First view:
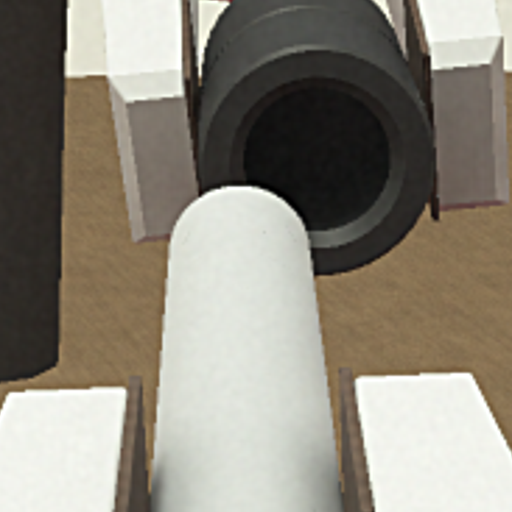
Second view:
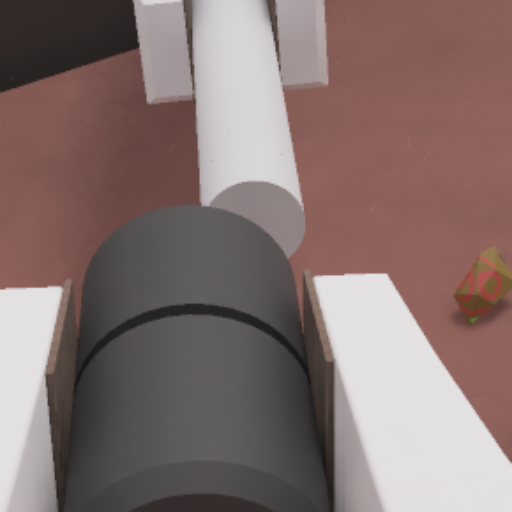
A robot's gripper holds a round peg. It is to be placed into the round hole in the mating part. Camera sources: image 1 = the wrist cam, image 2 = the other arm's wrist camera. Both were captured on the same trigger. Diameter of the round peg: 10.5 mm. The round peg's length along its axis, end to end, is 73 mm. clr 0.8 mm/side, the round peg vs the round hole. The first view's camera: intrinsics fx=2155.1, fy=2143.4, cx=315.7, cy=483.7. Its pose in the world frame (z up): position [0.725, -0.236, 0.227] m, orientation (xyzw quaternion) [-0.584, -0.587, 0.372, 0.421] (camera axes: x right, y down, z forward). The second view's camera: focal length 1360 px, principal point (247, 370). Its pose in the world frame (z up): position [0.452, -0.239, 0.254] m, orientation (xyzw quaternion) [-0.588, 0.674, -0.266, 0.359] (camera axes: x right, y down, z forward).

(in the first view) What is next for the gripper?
Shift the round peg 6 mm right and 3 mm up in the image. Then guide it straight in.
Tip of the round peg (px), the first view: (239, 254)
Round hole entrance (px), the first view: (317, 163)
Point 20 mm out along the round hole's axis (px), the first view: (329, 232)
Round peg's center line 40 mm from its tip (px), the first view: (245, 454)
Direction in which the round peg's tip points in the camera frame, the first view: [-0.04, -0.39, 0.92]
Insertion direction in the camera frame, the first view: [-0.04, -0.39, 0.92]
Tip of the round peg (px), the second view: (253, 226)
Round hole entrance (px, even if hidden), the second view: (189, 296)
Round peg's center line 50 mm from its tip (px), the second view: (232, 34)
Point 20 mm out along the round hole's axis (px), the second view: (186, 190)
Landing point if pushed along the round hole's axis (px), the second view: (263, 313)
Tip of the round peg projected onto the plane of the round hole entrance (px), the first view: (238, 198)
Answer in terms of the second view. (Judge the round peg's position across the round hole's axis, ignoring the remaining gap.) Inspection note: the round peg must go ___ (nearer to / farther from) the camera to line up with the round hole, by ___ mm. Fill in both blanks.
Nearer to, 2 mm
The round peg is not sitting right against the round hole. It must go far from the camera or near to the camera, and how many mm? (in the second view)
Near to the camera, by 2 mm.
